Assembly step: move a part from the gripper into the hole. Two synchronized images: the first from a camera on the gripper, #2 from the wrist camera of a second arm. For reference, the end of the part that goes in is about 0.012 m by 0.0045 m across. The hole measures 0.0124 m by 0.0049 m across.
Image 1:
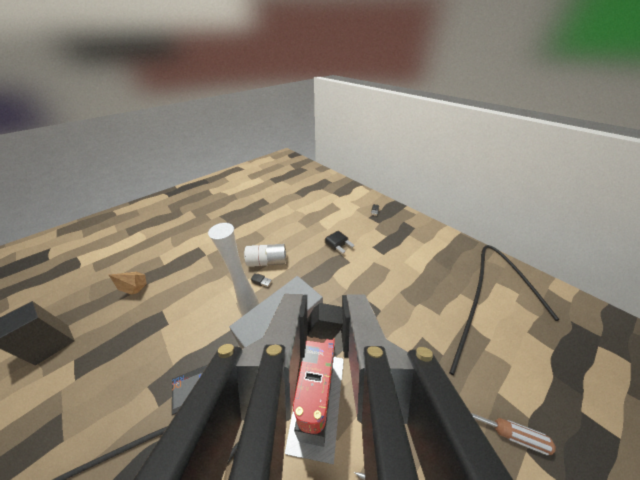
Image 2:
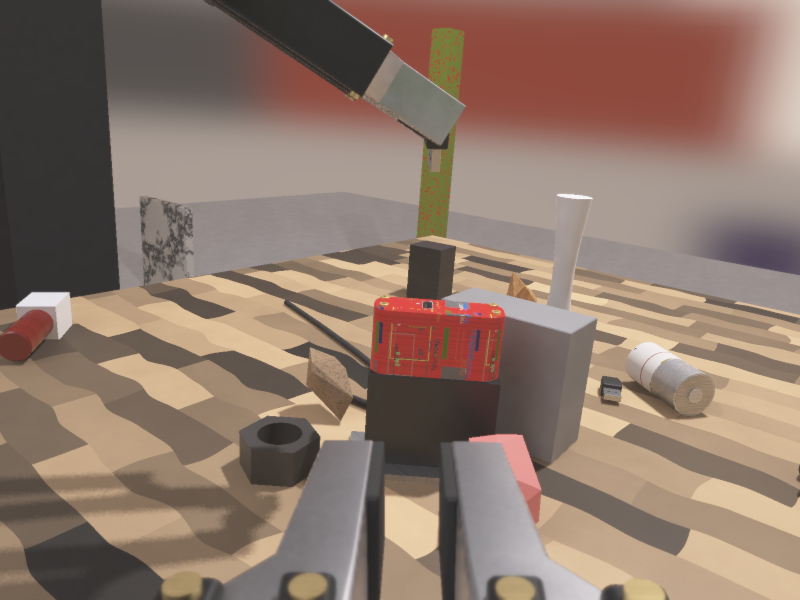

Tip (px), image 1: (313, 337)
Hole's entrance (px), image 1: (313, 376)
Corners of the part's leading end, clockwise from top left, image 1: (303, 332), (324, 335), (324, 343), (302, 340)
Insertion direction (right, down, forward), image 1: [0.01, 0.73, 0.68]
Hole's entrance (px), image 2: (427, 305)
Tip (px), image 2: (433, 167)
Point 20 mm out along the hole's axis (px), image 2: (430, 268)
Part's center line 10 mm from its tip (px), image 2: (435, 148)
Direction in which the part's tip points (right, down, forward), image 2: [-0.05, 0.82, 0.56]
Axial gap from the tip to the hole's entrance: 72.8 mm
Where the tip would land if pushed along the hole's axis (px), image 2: (422, 306)
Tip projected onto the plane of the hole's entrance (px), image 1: (316, 381)

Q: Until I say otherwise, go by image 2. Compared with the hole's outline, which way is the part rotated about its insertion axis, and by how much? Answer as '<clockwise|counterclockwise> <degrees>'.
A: counterclockwise 8

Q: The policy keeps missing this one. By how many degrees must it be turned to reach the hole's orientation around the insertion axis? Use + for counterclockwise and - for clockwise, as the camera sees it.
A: -8°

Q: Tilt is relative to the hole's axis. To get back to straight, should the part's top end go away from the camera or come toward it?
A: Away

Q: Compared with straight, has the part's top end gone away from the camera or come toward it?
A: Toward

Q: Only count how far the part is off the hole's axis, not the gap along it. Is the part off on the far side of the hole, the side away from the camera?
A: No

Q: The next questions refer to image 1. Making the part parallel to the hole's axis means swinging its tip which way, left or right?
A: Right

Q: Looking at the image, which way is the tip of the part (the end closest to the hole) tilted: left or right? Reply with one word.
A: left

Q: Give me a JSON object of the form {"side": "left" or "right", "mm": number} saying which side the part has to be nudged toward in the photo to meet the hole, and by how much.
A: {"side": "left", "mm": 1.8}

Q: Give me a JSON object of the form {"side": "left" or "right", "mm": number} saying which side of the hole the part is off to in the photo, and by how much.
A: {"side": "right", "mm": 1.8}
